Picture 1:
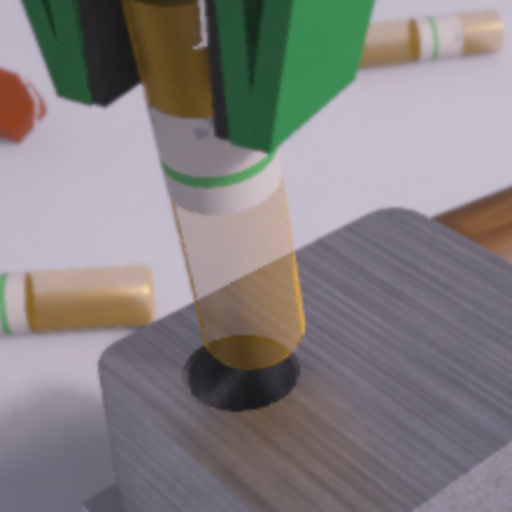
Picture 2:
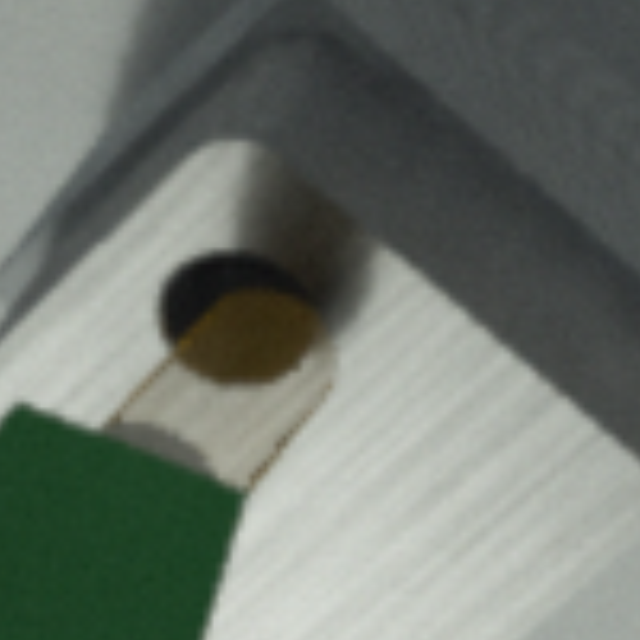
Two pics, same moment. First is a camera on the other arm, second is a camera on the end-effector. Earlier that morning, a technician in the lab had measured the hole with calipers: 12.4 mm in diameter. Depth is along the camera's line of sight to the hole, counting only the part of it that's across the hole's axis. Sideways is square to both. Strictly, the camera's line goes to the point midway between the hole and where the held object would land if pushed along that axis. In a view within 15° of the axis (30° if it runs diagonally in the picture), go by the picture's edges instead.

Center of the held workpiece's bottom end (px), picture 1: (255, 335)
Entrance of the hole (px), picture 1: (241, 371)
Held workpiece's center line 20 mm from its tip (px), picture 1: (229, 202)
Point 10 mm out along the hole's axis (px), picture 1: (236, 301)
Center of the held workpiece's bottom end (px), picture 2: (273, 349)
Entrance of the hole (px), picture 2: (235, 319)
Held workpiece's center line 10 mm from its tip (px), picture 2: (223, 407)
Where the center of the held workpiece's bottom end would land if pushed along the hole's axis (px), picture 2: (280, 334)
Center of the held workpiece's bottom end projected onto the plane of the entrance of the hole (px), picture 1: (256, 351)

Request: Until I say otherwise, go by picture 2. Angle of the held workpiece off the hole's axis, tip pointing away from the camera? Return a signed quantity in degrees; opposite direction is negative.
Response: 0

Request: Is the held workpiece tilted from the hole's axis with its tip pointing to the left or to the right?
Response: Right

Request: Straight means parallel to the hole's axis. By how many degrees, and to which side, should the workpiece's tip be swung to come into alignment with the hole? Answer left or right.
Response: 9 degrees, left
